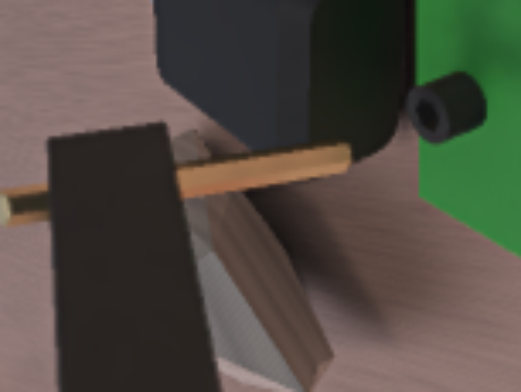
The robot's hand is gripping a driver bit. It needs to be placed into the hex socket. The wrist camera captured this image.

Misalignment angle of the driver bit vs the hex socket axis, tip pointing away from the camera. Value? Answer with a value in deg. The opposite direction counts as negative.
5
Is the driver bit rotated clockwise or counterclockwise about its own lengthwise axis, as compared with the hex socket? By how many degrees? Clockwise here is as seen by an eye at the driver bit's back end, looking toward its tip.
Can't tell exactly from this view: probably between 10 degrees clockwise and 30 degrees counterclockwise. I'd look again from closer, or from another side.
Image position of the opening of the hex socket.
(427, 115)
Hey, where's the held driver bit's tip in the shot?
(342, 154)
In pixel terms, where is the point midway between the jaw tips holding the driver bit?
(113, 182)
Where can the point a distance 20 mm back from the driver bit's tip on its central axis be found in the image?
(189, 179)
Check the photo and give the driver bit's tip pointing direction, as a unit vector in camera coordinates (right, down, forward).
[0.90, -0.12, 0.41]
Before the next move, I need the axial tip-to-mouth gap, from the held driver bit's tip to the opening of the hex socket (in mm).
12.3
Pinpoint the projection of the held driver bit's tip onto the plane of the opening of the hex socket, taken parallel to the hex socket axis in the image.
(429, 119)
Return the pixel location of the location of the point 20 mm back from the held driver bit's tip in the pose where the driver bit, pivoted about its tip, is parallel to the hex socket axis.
(192, 215)
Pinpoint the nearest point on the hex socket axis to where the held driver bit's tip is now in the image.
(340, 150)
